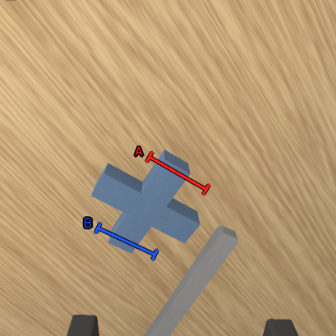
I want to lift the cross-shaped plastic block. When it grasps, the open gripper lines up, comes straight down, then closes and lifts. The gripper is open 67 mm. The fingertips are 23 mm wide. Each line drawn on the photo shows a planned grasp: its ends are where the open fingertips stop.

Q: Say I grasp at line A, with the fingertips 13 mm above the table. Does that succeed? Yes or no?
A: Yes
